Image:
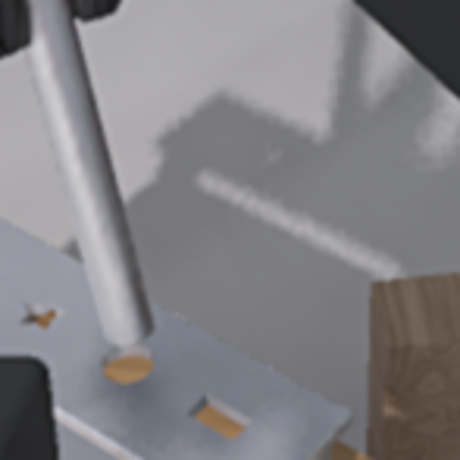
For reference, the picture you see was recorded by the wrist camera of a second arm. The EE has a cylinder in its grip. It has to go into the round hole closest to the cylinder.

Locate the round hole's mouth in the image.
(127, 363)
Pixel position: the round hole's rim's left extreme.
(101, 367)
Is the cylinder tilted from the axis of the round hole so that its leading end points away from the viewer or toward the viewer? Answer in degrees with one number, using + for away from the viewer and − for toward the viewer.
-12.6
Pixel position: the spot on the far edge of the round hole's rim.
(125, 344)
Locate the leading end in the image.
(130, 332)
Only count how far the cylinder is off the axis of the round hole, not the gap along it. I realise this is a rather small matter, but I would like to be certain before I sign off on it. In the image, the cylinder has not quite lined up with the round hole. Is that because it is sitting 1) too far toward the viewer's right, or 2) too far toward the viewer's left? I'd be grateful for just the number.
1
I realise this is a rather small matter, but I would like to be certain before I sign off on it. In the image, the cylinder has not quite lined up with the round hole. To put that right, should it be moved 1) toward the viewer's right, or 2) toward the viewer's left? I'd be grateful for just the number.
2
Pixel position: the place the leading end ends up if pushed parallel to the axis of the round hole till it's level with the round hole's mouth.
(135, 361)
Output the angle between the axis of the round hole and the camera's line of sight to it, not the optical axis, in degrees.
42.9
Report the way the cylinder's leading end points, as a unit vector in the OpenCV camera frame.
[0.11, 0.86, 0.50]
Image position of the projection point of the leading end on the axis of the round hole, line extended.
(123, 334)
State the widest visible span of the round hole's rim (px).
54
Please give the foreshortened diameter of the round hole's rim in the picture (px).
38
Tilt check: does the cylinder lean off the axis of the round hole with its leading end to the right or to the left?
Right
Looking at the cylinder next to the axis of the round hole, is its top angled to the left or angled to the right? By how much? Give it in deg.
5.7 degrees left
